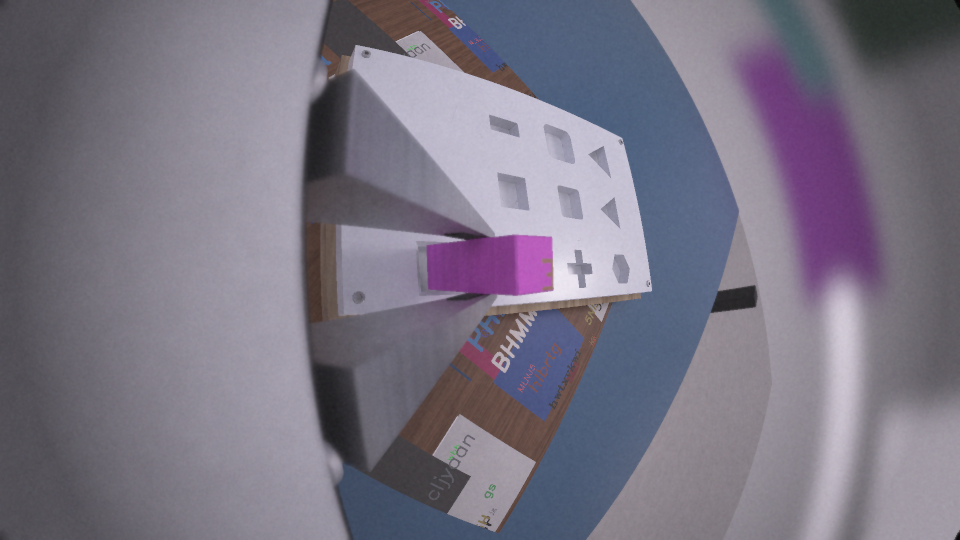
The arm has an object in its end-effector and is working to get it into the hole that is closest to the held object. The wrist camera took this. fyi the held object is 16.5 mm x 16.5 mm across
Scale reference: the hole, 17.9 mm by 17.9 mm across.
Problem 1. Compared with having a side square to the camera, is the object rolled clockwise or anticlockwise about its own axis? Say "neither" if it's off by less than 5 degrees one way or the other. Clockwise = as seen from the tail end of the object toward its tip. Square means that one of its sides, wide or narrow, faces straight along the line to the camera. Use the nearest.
neither
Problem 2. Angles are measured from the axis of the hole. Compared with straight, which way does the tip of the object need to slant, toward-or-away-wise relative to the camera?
Away from the camera
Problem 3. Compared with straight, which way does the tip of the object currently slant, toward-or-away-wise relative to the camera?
Toward the camera
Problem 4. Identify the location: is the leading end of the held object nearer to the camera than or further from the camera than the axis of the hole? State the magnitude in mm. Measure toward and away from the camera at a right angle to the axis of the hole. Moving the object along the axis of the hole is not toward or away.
0.4 mm nearer
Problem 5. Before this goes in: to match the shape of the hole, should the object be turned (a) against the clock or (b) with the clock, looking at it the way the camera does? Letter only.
b
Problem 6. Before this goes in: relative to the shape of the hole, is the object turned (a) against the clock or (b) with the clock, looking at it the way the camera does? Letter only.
a
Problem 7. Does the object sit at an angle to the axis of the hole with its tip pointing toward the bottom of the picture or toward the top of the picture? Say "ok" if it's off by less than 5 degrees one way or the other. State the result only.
Up
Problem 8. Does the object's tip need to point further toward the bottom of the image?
Yes
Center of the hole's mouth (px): (441, 268)
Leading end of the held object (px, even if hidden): (444, 266)
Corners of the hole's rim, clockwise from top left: (419, 245), (459, 246), (463, 289), (422, 291)
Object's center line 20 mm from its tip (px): (477, 265)
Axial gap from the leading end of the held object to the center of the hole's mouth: 3.2 mm
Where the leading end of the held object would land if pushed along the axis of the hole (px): (440, 268)
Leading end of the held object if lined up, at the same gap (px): (445, 266)
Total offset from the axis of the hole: 0.5 mm
